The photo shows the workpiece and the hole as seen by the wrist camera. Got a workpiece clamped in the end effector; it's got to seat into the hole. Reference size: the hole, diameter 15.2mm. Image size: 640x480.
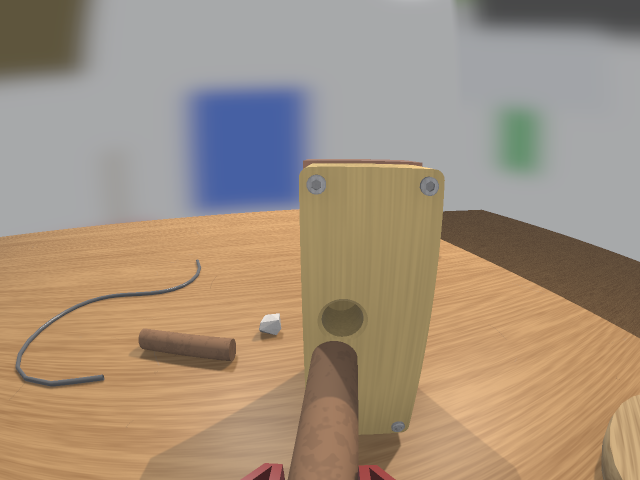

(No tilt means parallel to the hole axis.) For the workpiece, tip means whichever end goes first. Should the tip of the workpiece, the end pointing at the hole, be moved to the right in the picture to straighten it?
No

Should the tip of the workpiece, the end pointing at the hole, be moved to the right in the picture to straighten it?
No

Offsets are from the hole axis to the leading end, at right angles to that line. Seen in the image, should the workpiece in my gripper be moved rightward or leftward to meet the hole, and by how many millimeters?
Rightward, 3.3 mm

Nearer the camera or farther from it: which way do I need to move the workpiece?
Nearer the camera.
